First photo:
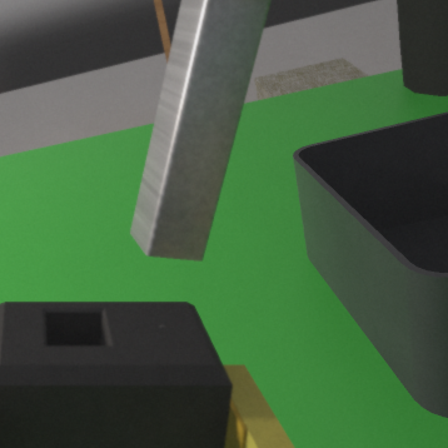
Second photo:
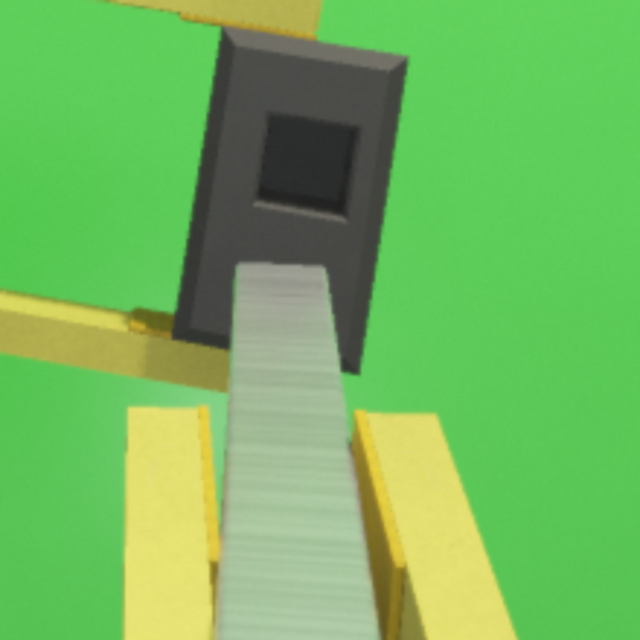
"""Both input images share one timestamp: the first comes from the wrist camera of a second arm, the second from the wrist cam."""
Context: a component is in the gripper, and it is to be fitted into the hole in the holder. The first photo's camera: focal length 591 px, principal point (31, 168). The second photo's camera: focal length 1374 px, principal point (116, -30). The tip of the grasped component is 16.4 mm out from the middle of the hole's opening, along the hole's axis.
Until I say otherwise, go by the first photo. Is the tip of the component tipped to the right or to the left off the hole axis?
left

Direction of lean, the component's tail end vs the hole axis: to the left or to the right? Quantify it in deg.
right, 9°

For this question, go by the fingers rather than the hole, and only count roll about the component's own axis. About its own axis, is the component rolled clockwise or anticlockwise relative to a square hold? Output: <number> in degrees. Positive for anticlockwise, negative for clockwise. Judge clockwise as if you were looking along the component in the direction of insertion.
0

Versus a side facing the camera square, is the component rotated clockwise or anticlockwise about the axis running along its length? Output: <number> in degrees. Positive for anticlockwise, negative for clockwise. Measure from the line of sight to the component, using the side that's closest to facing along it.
25

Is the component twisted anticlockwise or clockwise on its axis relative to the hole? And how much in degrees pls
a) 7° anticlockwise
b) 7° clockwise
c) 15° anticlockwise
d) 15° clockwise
a

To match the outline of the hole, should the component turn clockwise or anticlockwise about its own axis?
clockwise

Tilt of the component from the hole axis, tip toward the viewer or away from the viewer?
toward

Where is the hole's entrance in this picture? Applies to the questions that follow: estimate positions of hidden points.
(75, 325)

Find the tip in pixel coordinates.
(165, 246)

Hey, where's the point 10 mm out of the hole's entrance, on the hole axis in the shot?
(77, 276)

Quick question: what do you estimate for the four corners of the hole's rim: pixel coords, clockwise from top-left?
(45, 309), (102, 309), (109, 343), (46, 343)

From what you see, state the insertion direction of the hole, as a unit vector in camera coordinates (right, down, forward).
[0.00, 0.95, 0.32]

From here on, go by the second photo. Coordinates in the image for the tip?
(279, 308)

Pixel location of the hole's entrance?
(306, 166)

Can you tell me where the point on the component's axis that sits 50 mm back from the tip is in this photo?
(288, 537)

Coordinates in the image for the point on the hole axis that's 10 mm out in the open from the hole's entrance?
(307, 172)

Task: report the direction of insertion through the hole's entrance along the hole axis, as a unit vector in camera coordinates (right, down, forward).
[0.13, 0.06, 0.99]

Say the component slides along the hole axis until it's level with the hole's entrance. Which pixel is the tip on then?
(280, 284)

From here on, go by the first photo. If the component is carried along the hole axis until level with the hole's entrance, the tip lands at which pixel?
(158, 328)

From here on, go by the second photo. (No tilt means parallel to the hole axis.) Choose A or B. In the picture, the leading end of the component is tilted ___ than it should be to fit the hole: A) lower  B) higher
B

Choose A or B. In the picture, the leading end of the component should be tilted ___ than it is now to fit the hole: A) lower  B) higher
A

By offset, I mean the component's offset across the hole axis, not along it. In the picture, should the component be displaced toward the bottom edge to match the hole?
No

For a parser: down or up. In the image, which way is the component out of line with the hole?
down
